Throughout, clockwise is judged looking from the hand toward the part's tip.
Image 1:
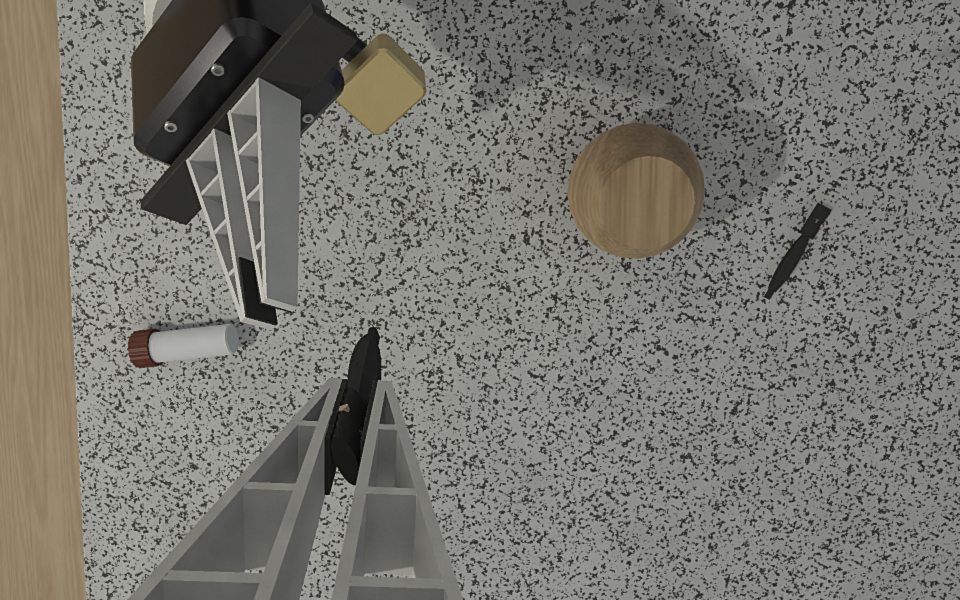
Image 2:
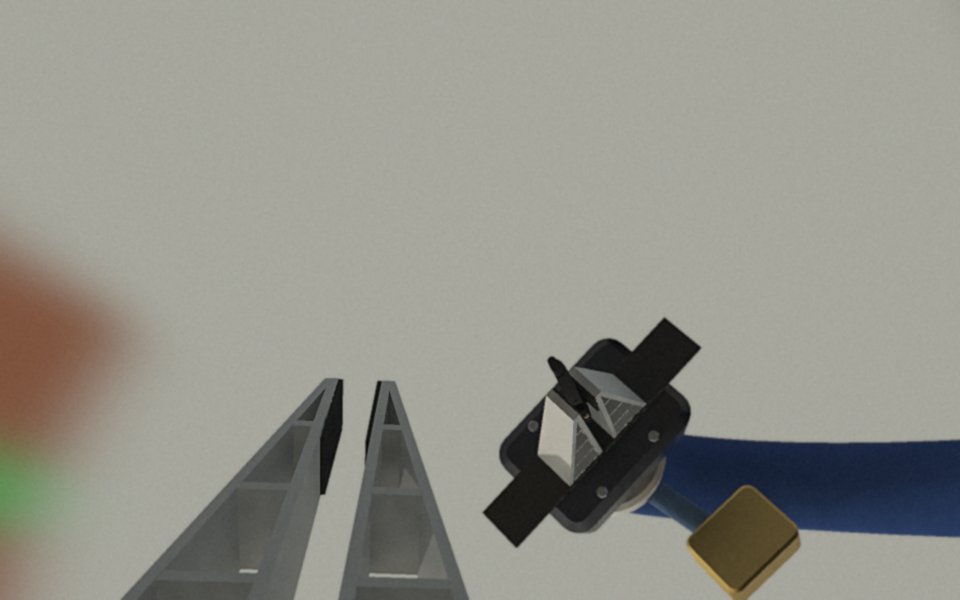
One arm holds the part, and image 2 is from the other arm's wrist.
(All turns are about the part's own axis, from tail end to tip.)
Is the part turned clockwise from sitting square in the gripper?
no
